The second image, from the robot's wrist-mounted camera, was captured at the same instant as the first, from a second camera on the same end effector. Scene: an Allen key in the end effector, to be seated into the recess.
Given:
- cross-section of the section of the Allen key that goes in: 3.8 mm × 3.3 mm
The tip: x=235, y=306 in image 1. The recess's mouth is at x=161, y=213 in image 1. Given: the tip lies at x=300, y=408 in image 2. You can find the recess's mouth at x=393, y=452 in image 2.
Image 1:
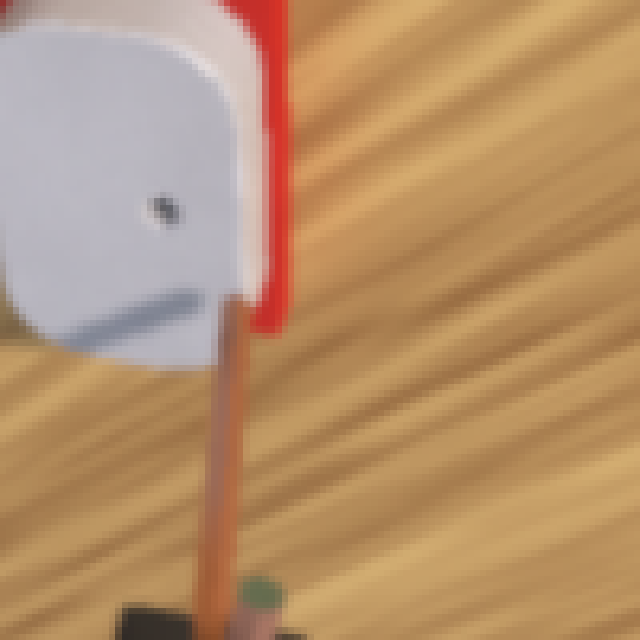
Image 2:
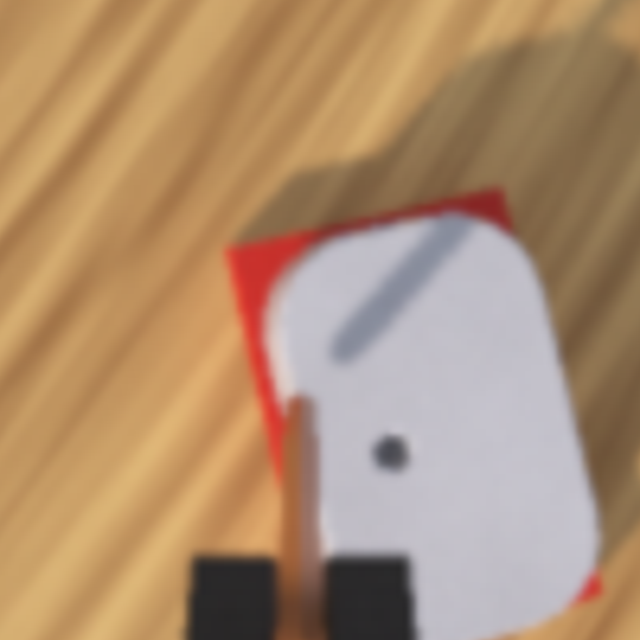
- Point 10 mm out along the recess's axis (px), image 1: x=134, y=276
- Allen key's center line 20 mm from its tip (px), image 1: x=226, y=422
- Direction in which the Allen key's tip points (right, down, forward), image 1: [0.09, -0.62, 0.78]
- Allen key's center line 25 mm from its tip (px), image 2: x=300, y=481
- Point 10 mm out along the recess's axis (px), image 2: x=415, y=460
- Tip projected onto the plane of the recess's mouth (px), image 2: x=293, y=405
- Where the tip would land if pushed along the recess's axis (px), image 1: x=245, y=278

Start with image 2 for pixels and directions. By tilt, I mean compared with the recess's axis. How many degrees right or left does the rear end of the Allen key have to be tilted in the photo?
10° right.

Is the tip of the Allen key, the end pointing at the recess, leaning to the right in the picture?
Yes

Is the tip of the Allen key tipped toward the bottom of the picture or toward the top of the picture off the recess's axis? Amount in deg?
12° up

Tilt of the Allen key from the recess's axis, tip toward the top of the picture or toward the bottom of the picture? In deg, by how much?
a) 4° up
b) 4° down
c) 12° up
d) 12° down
c

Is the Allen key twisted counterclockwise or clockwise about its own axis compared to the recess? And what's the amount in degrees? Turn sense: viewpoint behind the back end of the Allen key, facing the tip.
Can't tell exactly from this view: probably between 48° clockwise and 4° clockwise. I'd look again from closer, or from another side.

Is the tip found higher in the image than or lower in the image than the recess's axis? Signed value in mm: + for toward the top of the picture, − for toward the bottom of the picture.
5

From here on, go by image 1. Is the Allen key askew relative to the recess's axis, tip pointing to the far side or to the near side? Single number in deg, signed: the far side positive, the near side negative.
13

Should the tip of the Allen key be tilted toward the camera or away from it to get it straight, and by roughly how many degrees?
Toward the camera, 13°

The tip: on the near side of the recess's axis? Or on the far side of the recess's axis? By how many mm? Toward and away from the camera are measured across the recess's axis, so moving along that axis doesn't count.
4 mm to the far side

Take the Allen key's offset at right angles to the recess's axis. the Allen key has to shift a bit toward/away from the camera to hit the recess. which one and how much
toward, 4 mm
